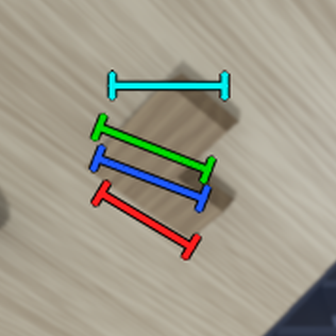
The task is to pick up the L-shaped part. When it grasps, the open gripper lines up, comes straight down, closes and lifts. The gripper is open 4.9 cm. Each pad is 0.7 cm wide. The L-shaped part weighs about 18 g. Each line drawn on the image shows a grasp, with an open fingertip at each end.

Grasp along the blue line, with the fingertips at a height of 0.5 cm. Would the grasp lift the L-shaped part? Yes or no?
No
